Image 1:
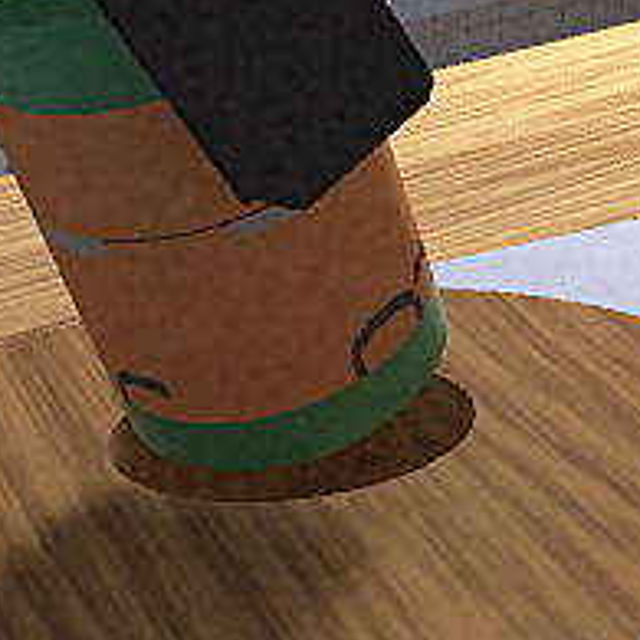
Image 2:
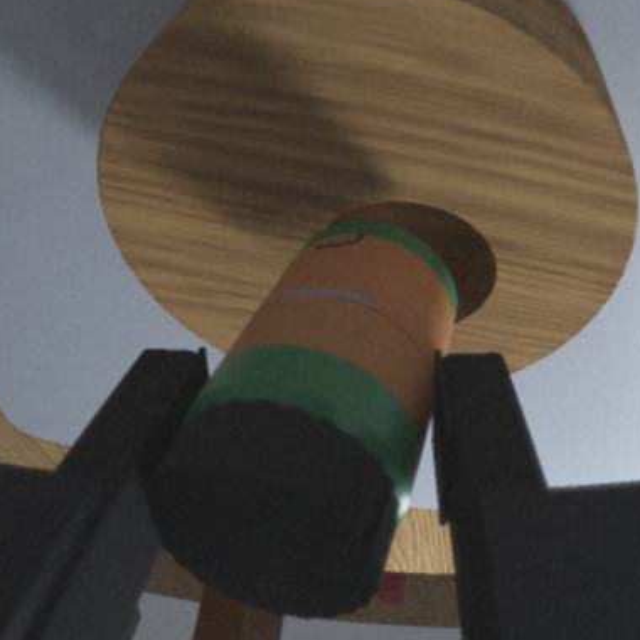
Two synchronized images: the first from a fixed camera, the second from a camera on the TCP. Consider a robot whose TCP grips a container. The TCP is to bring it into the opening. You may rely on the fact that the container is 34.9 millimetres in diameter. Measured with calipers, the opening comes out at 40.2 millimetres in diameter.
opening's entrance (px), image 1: (293, 425)
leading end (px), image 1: (293, 376)
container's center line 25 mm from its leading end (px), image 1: (213, 176)
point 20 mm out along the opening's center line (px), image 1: (268, 250)
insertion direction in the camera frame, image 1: [0.03, 0.86, 0.50]
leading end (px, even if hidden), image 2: (374, 292)
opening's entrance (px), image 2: (403, 272)
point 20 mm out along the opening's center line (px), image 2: (395, 346)
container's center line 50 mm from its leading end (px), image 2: (294, 467)
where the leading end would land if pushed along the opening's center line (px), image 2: (377, 265)
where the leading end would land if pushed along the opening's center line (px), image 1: (302, 445)
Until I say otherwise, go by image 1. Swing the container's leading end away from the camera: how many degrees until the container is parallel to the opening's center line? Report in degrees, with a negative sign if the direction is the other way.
-14
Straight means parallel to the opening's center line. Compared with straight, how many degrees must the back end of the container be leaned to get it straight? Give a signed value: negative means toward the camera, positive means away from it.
+14°
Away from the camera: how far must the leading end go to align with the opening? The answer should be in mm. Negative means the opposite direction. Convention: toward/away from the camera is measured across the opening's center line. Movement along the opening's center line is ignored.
+5.8
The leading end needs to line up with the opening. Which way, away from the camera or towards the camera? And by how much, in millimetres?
away, 5.8 mm
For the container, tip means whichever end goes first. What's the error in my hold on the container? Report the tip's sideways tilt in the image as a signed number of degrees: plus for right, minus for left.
11°
